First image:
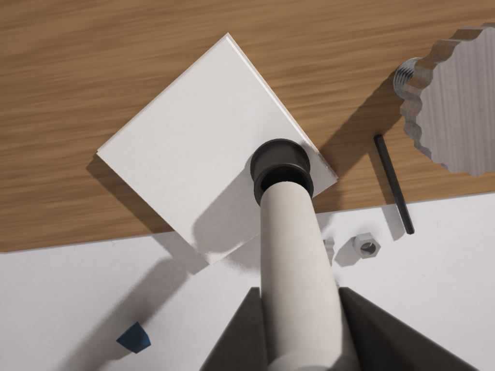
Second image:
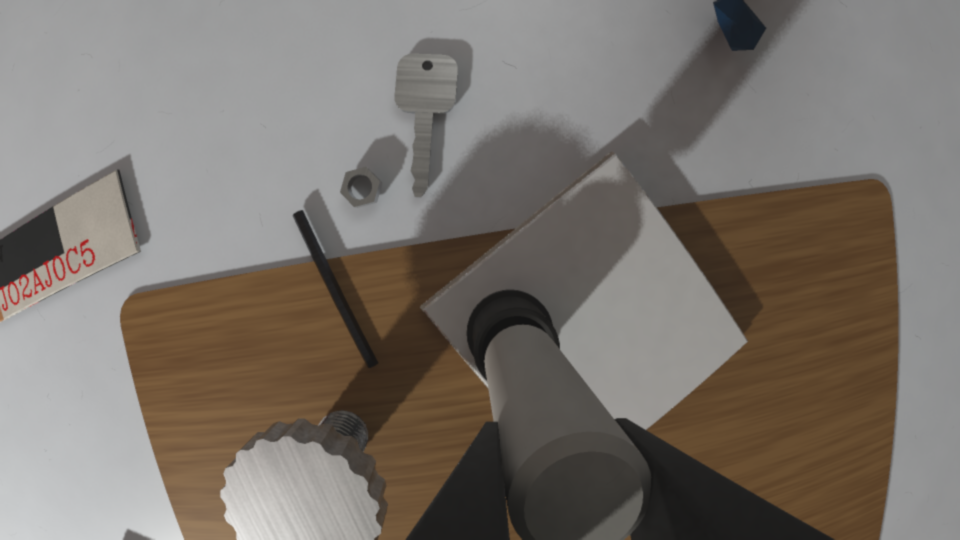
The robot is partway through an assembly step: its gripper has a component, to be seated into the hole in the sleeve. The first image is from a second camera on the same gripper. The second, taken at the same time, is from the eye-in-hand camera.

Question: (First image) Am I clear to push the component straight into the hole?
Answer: Yes. It's lined up and straight, so guide it straight in.
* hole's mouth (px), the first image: [283, 191]
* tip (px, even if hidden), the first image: [285, 202]
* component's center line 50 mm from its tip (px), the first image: [297, 284]
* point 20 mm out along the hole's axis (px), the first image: [287, 213]
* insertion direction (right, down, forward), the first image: [0.02, -0.41, 0.91]
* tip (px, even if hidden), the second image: [521, 359]
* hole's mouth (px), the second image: [517, 350]
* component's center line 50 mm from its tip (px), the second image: [548, 423]
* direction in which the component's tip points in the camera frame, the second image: [-0.03, -0.08, 1.00]
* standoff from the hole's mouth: 10.6 mm
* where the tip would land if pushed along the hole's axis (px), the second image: [517, 350]
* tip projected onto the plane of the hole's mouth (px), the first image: [283, 191]
